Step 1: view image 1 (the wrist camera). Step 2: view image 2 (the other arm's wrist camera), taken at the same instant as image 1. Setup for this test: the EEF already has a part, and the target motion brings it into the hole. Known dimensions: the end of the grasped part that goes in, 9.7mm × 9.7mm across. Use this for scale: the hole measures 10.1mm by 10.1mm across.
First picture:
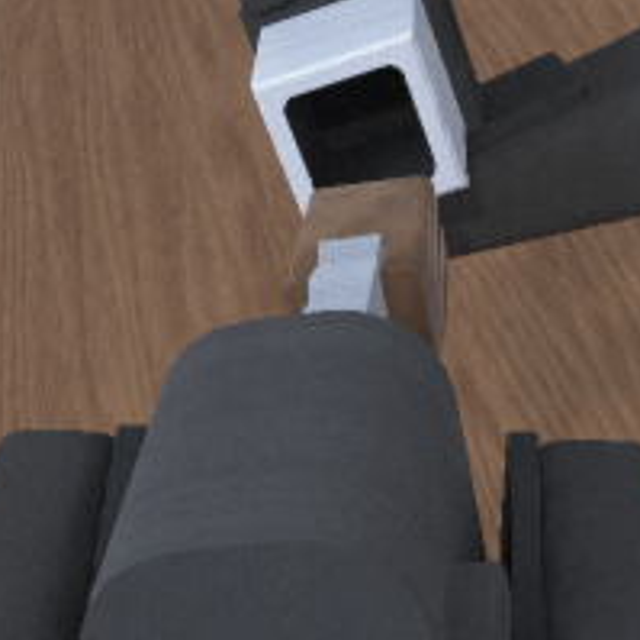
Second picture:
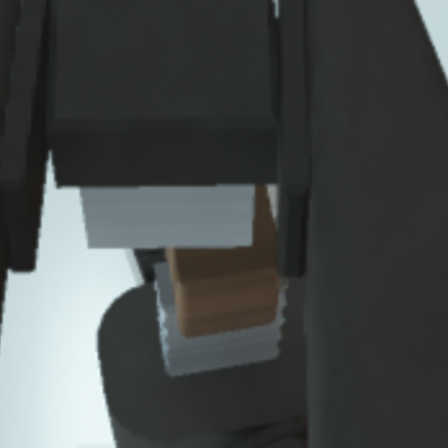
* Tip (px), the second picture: (221, 226)

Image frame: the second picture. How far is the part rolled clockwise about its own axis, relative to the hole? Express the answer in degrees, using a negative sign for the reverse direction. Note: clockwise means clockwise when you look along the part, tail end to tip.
9
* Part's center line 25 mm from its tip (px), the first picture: (350, 402)
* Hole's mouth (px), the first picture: (360, 138)

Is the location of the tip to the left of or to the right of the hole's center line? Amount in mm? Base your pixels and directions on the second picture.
4.5 mm right

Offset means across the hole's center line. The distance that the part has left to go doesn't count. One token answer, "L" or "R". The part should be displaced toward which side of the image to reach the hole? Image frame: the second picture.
L

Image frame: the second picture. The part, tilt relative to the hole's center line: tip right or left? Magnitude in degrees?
0 degrees
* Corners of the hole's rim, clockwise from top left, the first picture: (278, 100), (399, 60), (440, 175), (323, 213)
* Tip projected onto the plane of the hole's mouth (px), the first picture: (382, 188)
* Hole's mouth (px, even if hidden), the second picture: (169, 176)
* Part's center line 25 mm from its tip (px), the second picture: (220, 313)
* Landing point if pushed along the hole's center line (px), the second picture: (222, 178)
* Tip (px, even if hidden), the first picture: (381, 237)
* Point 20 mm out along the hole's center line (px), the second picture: (173, 272)
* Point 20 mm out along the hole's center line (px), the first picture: (354, 244)

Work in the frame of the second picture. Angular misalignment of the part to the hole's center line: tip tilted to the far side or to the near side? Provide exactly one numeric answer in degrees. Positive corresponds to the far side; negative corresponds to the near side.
-4

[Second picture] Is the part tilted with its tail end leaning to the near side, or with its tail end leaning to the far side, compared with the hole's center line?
Far side
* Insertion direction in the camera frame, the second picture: [-0.01, -0.51, -0.86]

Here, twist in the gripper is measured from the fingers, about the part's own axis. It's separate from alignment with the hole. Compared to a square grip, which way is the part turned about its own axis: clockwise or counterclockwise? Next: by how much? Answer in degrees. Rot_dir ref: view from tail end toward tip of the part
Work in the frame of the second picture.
11 degrees counterclockwise
